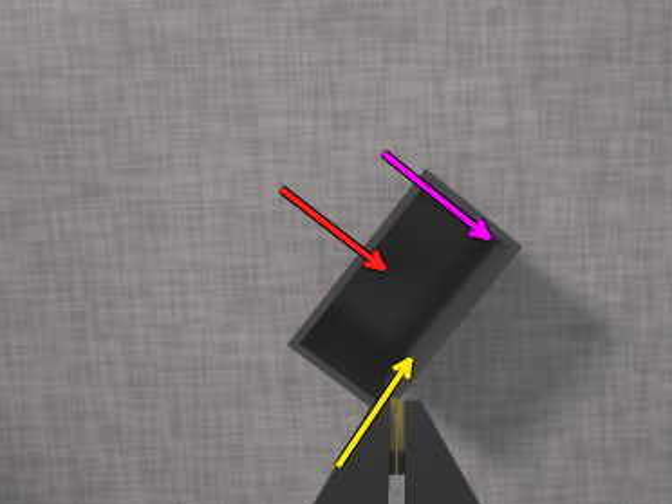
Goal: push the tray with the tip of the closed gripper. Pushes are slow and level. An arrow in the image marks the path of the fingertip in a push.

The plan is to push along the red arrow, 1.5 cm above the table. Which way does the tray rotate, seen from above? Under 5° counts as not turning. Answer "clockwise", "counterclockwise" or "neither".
neither

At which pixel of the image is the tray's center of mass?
(403, 284)

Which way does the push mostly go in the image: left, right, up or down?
right
